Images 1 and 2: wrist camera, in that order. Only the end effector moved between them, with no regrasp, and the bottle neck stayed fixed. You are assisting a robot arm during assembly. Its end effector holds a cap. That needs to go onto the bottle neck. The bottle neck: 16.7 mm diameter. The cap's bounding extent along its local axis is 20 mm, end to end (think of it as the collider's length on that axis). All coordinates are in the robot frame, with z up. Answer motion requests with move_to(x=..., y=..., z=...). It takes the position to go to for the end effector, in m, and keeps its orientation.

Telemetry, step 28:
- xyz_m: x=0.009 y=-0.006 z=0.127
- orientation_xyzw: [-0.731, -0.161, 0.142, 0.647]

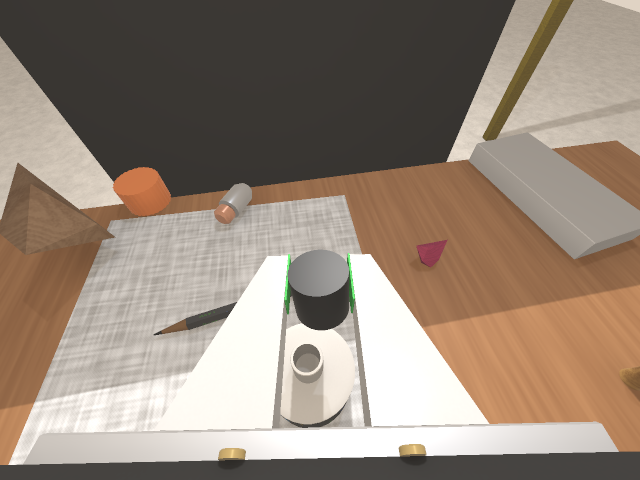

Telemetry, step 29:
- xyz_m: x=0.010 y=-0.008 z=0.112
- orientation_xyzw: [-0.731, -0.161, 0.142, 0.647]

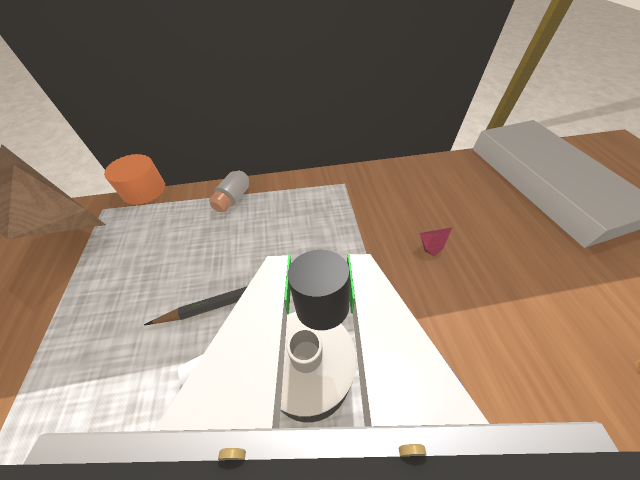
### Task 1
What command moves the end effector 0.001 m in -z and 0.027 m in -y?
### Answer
move_to(x=0.010, y=-0.035, z=0.111)
